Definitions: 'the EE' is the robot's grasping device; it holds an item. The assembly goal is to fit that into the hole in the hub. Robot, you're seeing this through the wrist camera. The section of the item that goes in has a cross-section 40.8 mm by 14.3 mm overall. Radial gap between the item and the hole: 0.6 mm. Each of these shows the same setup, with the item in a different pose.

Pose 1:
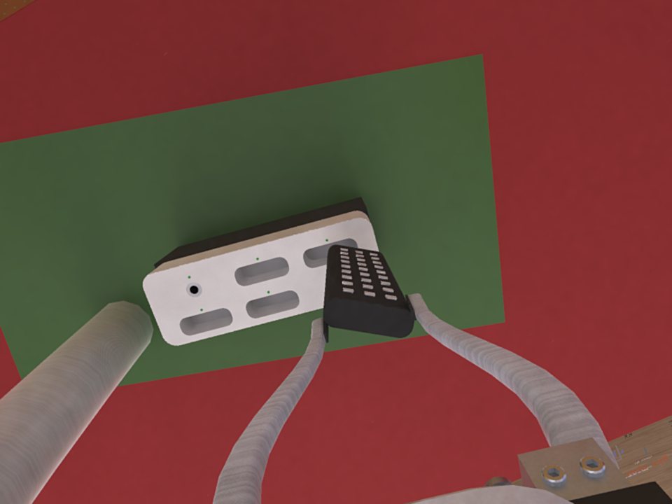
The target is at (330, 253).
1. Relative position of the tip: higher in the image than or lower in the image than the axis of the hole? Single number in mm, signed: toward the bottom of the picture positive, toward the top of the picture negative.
-0.6
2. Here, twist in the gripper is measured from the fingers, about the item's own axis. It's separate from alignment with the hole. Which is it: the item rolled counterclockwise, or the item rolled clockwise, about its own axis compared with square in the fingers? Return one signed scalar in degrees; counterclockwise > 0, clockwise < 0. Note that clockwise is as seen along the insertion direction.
-25
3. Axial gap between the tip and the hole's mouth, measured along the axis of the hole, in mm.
Unclear when looking along the axis: roughly 0 to 31 mm. A side view would help.

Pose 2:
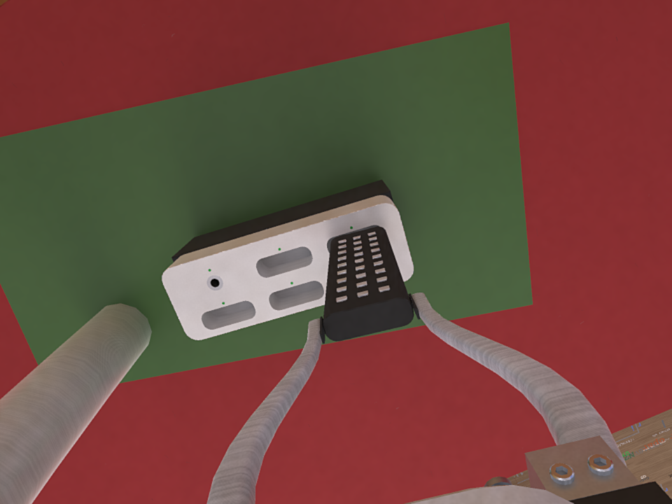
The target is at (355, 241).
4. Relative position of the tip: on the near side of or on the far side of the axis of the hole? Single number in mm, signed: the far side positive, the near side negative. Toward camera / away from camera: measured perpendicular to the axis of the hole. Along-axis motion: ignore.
-0.3
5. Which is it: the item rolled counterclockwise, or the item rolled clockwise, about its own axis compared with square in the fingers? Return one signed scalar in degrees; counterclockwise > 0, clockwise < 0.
0
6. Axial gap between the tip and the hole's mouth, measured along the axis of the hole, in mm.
Unclear from this far: roughly 0 to 18 mm. A closer look would help.

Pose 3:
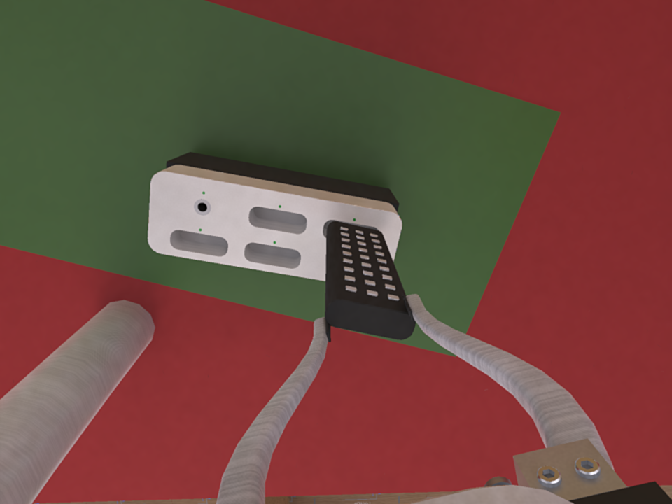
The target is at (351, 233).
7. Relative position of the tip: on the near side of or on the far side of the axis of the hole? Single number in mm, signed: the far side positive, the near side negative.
-1.0
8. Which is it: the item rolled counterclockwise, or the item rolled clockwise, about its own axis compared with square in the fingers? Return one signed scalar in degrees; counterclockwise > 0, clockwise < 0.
-28
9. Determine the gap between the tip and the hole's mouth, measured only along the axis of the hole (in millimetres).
8.5 mm

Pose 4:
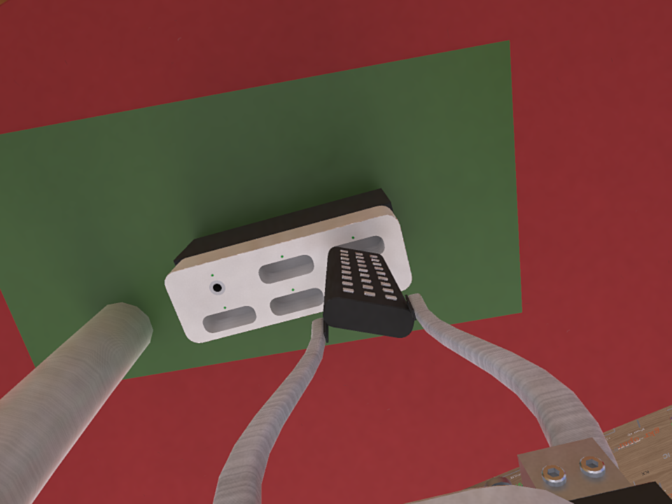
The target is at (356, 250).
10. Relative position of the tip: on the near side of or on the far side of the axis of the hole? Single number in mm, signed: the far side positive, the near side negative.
+3.3
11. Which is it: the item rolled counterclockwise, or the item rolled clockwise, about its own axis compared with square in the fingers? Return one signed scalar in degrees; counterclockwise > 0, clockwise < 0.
-25
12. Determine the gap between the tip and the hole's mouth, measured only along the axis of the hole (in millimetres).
9.1 mm

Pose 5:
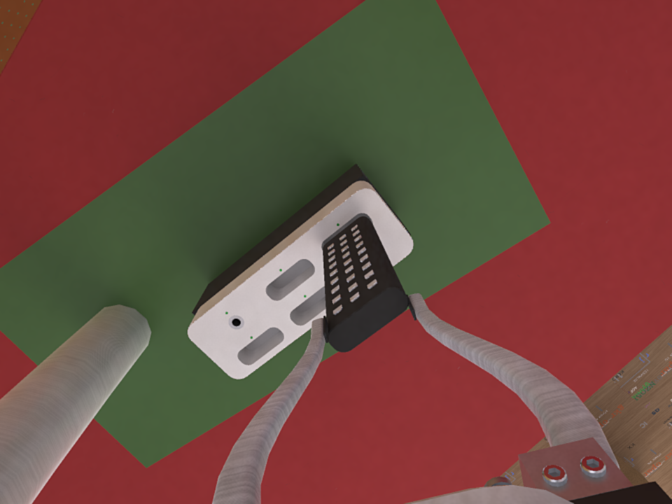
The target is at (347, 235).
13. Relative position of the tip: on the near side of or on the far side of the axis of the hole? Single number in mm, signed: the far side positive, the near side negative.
+0.5
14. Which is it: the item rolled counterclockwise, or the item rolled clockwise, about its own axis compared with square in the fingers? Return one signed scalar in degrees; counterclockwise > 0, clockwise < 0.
+24
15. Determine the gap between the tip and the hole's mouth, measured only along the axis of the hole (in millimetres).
5.0 mm

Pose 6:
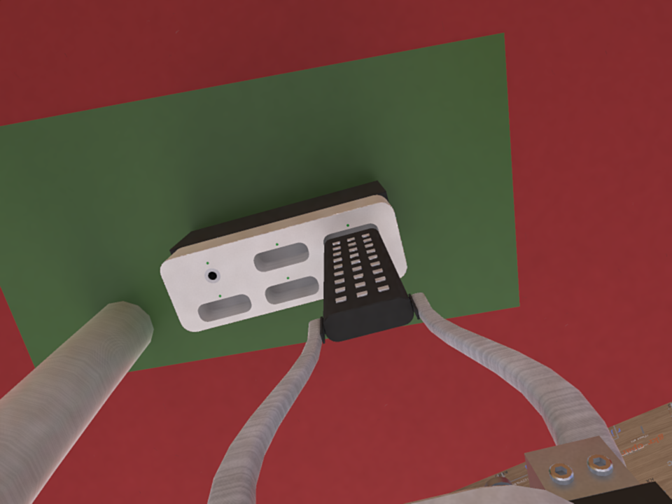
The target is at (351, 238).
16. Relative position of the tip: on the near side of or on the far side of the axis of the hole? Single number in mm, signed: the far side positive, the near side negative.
0.0
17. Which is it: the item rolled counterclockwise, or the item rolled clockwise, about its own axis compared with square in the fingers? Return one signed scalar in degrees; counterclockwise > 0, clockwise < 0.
0
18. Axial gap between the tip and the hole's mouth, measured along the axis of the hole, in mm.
Unclear from this far: roughly 0 to 28 mm. A closer look would help.

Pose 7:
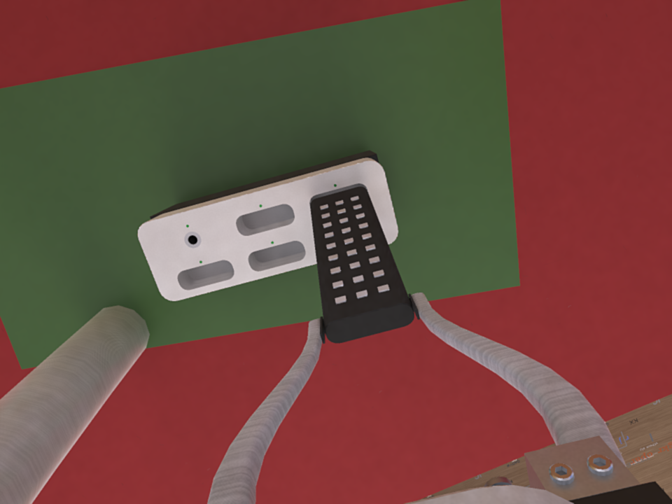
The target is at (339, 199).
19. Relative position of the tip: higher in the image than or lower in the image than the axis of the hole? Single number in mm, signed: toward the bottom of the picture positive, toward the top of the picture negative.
-0.1
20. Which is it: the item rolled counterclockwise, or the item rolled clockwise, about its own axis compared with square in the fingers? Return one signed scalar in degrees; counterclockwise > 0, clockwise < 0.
0
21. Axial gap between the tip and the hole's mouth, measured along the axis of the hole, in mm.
Unclear when looking along the axis: roughly 0 to 22 mm. A side view would help.

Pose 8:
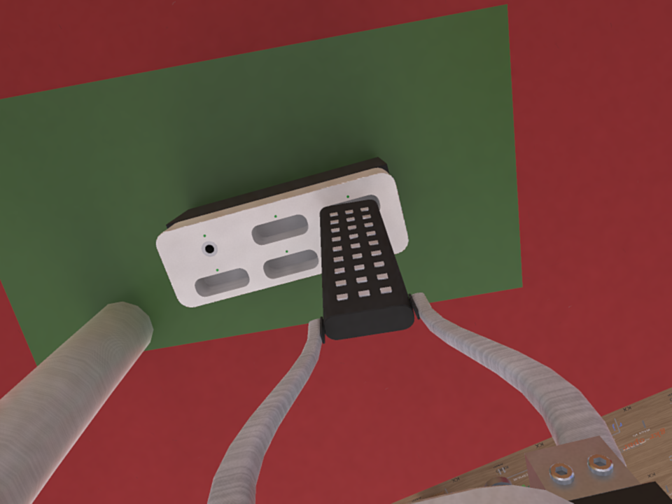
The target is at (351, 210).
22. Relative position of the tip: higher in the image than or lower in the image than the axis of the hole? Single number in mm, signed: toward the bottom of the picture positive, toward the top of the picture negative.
-1.5
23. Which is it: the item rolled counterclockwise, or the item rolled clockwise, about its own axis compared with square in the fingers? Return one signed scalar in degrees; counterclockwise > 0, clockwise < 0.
-6
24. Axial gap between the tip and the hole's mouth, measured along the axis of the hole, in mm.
Unclear when looking along the axis: roughly 0 to 29 mm. A side view would help.
